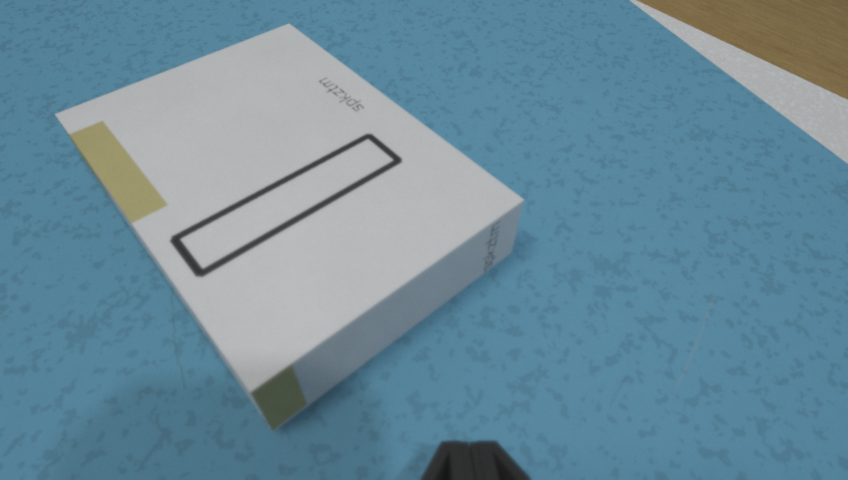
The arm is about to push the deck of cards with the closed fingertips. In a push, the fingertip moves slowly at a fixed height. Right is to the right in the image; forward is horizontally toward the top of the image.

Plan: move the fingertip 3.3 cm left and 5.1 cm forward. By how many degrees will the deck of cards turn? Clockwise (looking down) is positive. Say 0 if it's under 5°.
0

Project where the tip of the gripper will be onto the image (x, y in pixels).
[314, 229]

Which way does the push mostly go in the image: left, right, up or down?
up

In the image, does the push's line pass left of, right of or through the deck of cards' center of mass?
Through it

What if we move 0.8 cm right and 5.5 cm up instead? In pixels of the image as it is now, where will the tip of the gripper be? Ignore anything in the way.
[606, 280]
